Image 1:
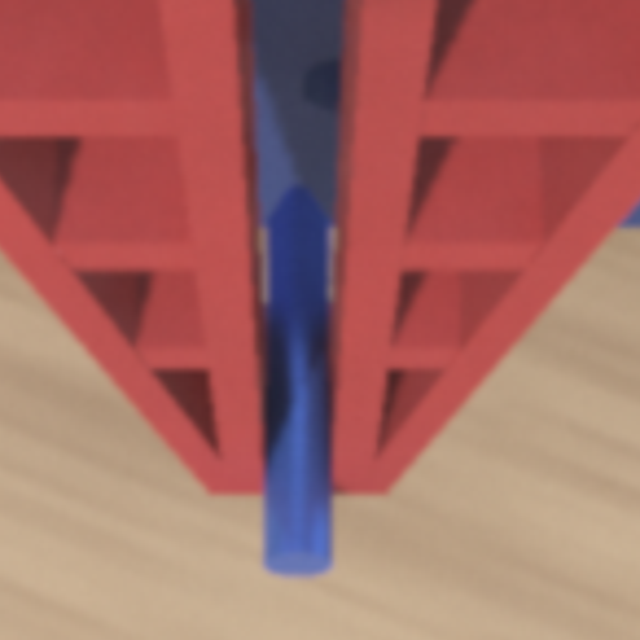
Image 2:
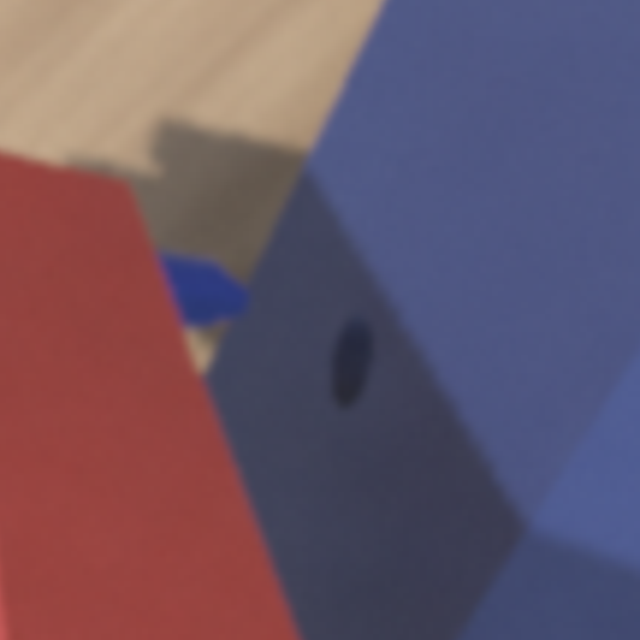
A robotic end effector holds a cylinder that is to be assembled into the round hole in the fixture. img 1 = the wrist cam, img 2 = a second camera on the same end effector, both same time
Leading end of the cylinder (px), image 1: (297, 191)
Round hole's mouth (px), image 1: (342, 85)
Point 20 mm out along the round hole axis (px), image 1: (344, 301)
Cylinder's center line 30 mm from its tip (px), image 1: (298, 538)
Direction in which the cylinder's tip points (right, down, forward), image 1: [0.00, -0.95, 0.33]
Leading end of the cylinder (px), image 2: (243, 301)
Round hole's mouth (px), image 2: (351, 361)
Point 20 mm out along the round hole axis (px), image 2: (100, 313)
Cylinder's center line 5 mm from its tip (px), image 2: (179, 289)
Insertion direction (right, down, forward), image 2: [0.96, 0.18, 0.22]
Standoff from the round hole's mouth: 10.2 mm
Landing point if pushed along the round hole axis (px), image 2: (371, 326)
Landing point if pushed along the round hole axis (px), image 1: (297, 84)
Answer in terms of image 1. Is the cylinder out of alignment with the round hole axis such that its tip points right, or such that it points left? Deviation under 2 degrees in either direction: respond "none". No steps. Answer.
none
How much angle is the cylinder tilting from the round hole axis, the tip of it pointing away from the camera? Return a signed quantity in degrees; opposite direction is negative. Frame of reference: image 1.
0
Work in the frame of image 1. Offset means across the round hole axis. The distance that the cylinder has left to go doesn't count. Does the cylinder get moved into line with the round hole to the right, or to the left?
right
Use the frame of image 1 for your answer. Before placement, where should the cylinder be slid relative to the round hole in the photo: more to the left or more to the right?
It should be slid more to the right.
